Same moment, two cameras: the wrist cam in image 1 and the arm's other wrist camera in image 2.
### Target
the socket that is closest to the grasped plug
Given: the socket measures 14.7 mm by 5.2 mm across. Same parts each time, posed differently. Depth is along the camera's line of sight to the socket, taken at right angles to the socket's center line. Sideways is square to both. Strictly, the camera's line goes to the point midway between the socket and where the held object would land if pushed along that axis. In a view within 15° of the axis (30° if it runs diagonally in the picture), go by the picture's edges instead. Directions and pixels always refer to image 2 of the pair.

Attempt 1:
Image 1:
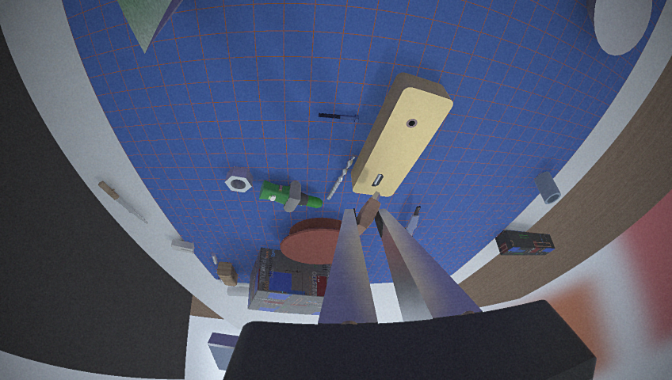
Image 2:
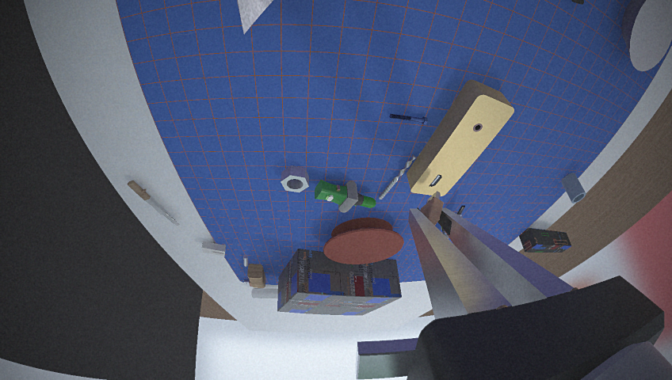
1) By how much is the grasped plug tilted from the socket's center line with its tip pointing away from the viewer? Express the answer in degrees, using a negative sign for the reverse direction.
+13.8

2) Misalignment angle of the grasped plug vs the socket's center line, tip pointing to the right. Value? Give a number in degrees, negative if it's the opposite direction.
+24.7

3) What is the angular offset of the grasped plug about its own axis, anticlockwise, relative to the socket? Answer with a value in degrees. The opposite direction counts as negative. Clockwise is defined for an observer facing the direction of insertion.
-1.8
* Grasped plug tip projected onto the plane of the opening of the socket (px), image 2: (430, 184)
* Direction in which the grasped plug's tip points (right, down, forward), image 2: [0.43, -0.72, 0.55]
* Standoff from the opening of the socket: 1.16 cm

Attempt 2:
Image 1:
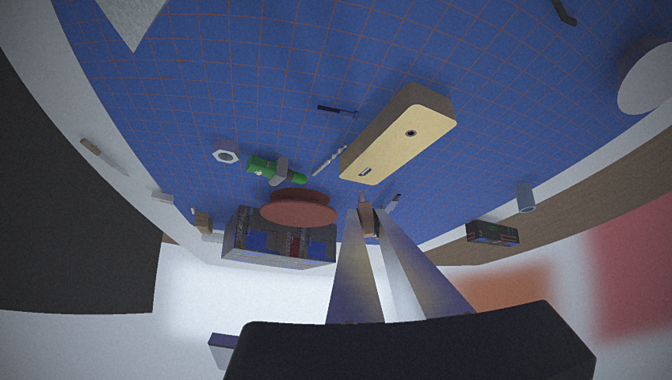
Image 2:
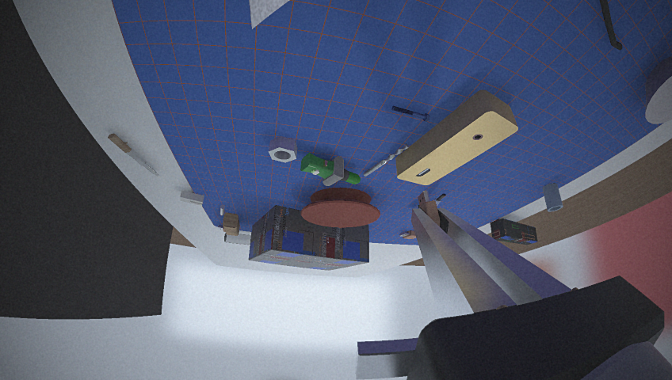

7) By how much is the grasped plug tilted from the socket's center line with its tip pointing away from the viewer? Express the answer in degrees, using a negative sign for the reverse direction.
-6.6

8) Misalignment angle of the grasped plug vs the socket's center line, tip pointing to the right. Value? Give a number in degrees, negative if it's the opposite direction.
-7.1

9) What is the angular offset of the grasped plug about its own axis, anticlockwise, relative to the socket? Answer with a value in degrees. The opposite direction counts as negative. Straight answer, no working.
+23.7
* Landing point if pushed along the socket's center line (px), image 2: (420, 170)
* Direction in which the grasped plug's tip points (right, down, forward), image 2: [-0.13, -0.93, 0.34]
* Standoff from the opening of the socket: 1.90 cm

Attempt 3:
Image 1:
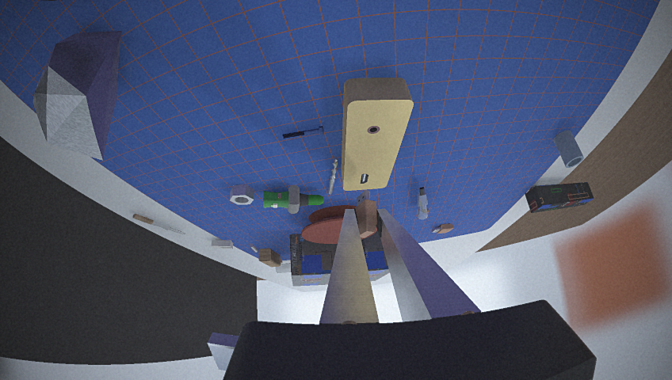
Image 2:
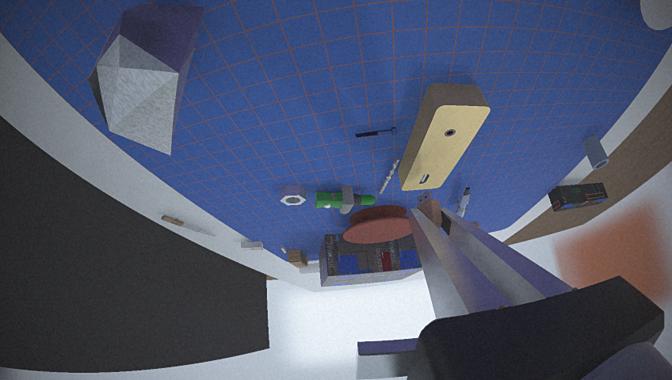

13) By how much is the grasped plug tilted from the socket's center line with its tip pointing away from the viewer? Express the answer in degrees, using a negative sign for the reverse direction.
+2.2

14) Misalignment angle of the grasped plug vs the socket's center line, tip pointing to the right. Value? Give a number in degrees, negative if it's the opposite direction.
+4.3

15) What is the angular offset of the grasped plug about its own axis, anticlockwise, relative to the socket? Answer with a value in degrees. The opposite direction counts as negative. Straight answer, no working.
-22.9
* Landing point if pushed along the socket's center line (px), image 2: (421, 180)
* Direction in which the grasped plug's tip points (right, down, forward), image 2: [0.00, -0.89, 0.45]
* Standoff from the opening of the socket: 1.12 cm

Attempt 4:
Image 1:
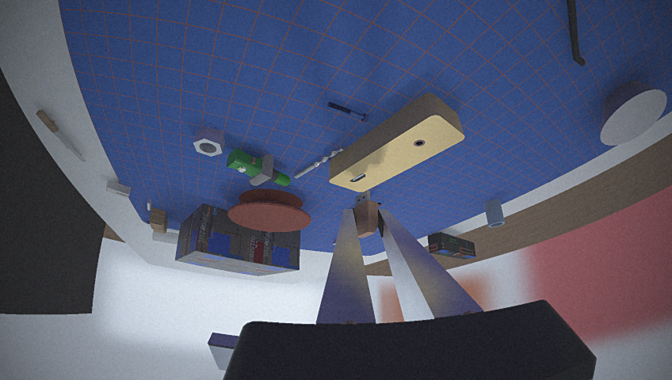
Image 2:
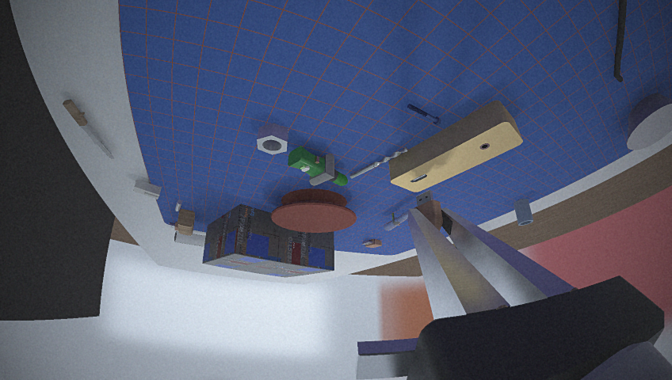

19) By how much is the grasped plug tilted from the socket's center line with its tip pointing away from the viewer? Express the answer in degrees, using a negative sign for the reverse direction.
-0.2

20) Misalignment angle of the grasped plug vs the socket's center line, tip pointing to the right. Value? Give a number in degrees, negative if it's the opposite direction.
-0.1

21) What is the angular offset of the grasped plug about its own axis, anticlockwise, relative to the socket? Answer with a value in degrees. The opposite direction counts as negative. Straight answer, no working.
+5.4
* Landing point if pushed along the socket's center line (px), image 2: (422, 180)
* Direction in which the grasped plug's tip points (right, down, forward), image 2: [-0.01, -0.91, 0.43]
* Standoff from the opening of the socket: 1.13 cm
